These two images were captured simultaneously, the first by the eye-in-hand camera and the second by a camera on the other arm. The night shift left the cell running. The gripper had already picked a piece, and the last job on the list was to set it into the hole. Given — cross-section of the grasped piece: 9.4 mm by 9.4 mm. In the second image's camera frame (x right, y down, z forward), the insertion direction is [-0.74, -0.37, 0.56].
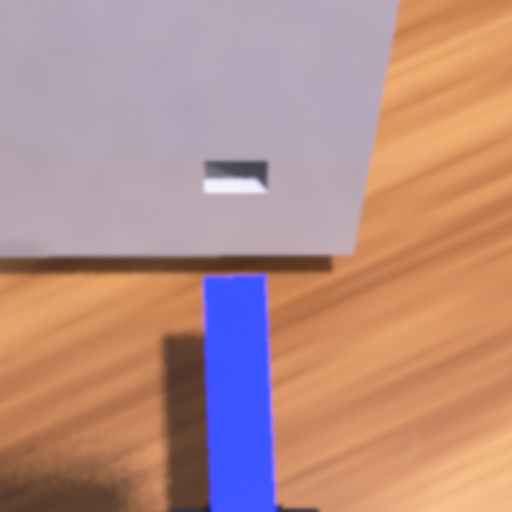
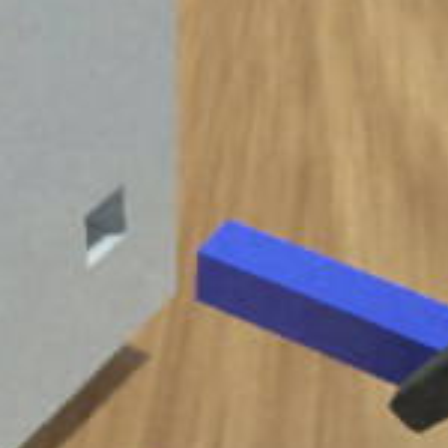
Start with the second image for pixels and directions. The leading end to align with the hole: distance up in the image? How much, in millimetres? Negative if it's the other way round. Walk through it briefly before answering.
Leading end at (211, 259), hole at (105, 225)
Gap along the axis ≈ 20.0 mm
Pushed straight in, it lands at (105, 215)
Its miss has a component of 9.1 px up in the image
Scale that way ≈ 6.17 px/mm
Offset = 9.1 / 6.17 = 1.5 mm
=> -1.5

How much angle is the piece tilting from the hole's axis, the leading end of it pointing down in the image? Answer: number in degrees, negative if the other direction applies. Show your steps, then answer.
Leading end at (211, 259)
30 mm back along its center line: (392, 333)
If it were straight, that would be at (389, 335)
The difference has a component of 3.1 px up in the image
At about 7.08 px/mm, that's 3.1 / 7.08 = 0.4 mm
Its tail end leans asin(0.4 / 30) = 1° that way, so its leading end points down in the image
=> 1

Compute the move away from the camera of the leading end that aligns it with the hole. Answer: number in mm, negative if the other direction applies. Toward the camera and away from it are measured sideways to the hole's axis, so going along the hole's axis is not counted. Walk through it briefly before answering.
The second image: leading end at (211, 259), hole at (105, 225)
The first image: leading end at (234, 288), hole at (235, 177)
Let g be the gap along the axis, d the offset away from the second image's camera, and s the offset downward in the second image
s ≈ -1.5 mm
In the second image it looks 16.8 mm out along the axis: 0.88 g + 0.48 d = 16.8
In the first image it looks -0.1 mm across the axis (right is positive): 0.74 d - 0.67 s = -0.1
Solving: g = 19.9 mm, d = -1.5 mm
=> 1.5
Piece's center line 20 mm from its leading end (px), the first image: (239, 410)
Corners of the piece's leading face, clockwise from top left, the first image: (203, 277), (265, 275), (263, 298), (205, 300)
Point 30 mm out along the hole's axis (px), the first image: (235, 353)
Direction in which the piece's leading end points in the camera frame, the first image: [-0.04, -0.98, 0.18]
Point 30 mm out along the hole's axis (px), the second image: (267, 293)
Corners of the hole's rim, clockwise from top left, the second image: (85, 216), (123, 183), (125, 235), (88, 268)
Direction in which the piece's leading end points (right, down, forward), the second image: [-0.77, -0.36, 0.53]
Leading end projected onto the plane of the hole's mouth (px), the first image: (234, 170)

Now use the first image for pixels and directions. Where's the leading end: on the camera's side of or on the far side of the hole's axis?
Camera's side

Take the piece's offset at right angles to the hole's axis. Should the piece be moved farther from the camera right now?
Yes
